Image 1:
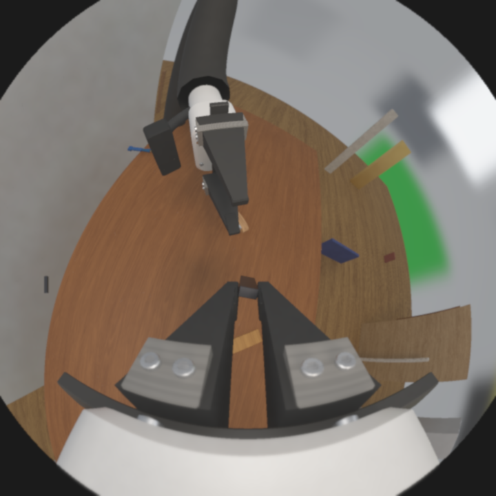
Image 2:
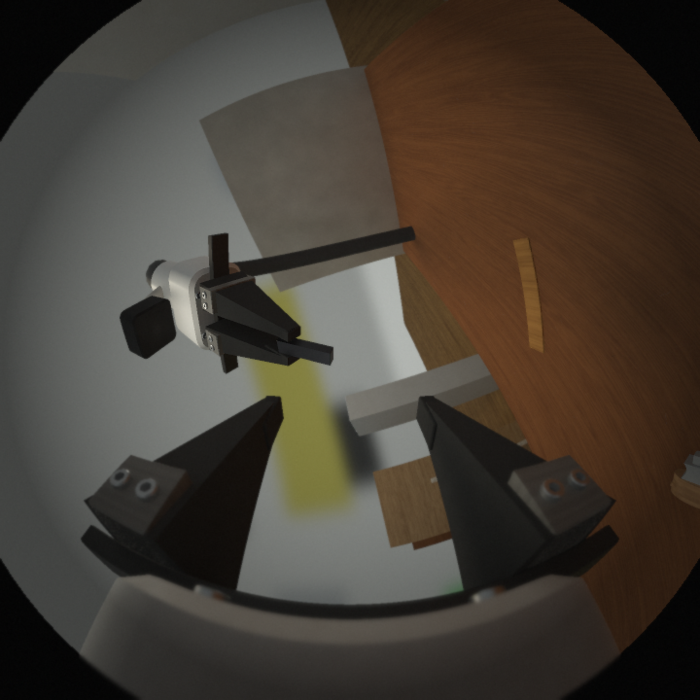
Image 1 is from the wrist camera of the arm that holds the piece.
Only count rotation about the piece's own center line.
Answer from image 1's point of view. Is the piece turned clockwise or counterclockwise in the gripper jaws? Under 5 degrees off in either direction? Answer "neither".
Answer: clockwise
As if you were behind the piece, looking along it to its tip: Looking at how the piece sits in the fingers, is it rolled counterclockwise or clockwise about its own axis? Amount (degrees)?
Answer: clockwise, 12 degrees
